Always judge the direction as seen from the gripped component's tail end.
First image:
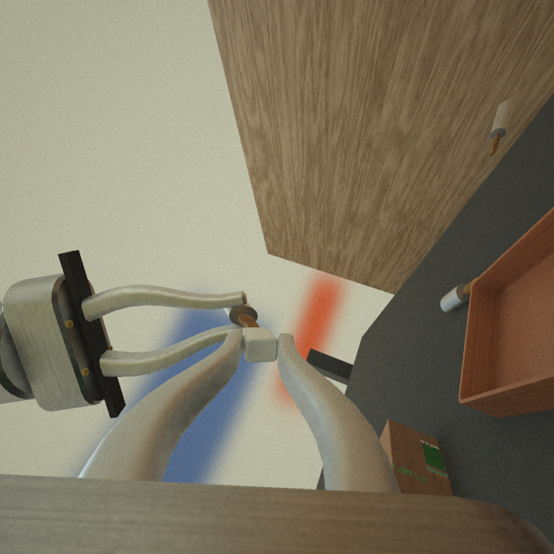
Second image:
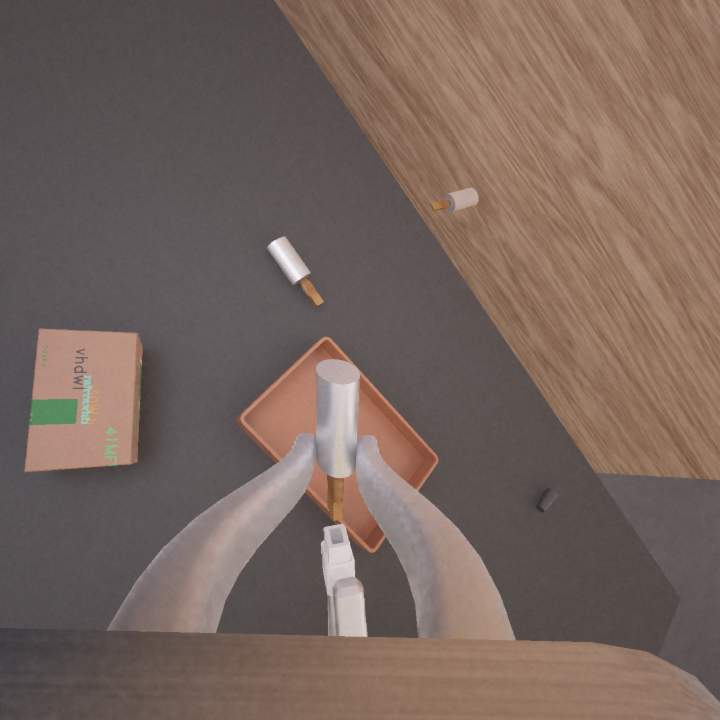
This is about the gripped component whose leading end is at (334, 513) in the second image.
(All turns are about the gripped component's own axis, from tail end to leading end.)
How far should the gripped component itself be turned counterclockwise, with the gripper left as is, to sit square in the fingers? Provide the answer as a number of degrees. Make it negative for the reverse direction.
-21

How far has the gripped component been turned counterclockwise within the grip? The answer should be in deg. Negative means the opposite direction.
+21
